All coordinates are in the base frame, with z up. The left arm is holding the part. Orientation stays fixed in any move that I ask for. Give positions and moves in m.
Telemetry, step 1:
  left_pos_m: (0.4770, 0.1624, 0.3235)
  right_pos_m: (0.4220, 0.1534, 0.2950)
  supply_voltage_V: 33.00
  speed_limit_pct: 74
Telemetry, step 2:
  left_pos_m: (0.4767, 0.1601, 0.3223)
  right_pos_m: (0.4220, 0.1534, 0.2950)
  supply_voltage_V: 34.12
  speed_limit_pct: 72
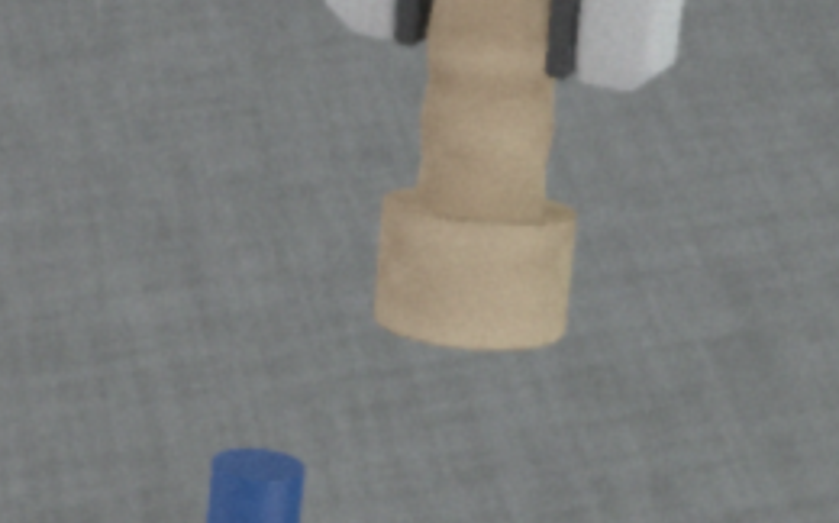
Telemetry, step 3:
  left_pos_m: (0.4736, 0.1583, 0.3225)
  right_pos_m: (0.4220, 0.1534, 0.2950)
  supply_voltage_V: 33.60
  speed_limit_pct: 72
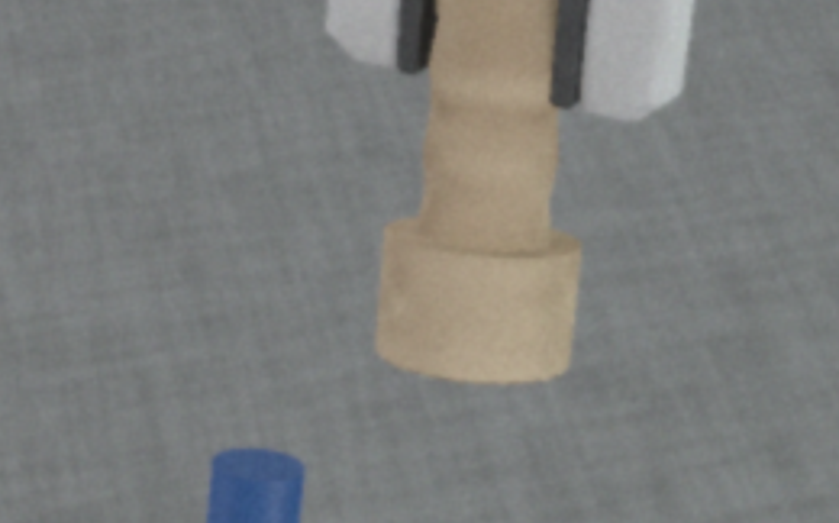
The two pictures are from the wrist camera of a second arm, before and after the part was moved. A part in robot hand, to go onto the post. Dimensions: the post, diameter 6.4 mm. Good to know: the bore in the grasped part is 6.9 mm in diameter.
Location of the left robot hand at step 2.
(0.4767, 0.1601, 0.3223)
